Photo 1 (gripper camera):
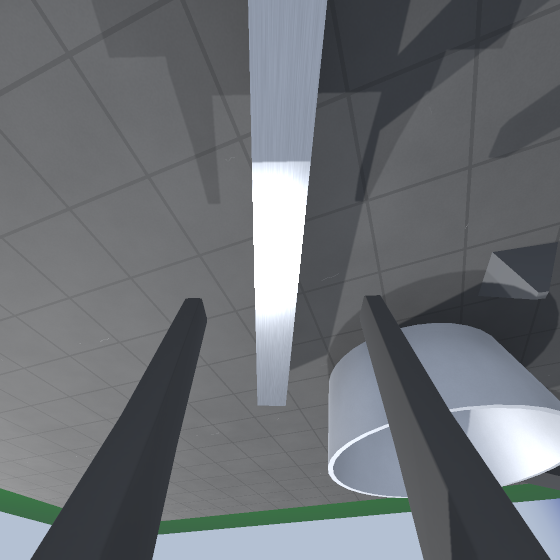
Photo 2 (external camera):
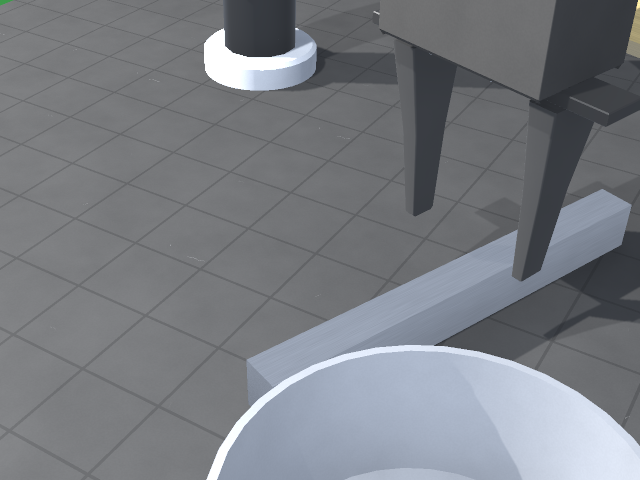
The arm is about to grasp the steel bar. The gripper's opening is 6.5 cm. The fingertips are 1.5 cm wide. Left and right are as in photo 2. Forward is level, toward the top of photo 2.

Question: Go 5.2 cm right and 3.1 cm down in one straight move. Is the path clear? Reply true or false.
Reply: false
